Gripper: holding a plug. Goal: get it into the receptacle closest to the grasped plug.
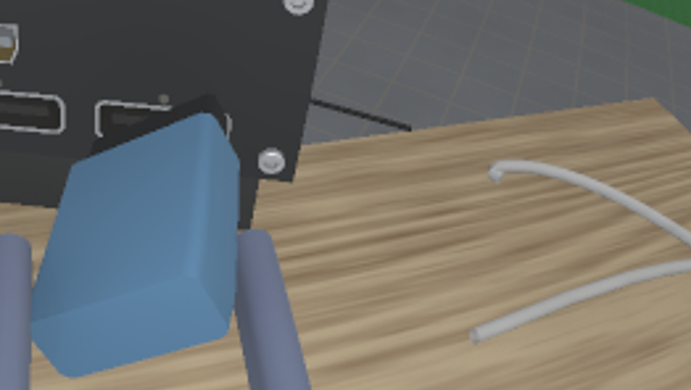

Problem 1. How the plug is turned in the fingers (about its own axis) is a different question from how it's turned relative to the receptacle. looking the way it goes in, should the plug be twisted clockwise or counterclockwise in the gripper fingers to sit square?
clockwise
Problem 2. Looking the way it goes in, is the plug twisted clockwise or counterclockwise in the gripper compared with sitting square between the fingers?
It's twisted counterclockwise in the gripper.
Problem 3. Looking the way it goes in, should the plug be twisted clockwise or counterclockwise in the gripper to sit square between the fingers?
It should be twisted clockwise in the gripper.
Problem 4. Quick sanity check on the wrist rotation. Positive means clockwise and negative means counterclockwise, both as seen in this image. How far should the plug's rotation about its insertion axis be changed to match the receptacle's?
32°
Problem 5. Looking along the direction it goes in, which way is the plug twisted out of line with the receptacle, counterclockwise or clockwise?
It's twisted 32° counterclockwise out of line.
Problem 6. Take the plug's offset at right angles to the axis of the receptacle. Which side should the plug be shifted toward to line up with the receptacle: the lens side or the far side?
the far side
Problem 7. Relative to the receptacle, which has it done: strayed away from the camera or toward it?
toward
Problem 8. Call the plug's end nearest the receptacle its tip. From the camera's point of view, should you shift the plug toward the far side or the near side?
The far side
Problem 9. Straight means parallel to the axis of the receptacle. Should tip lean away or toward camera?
toward
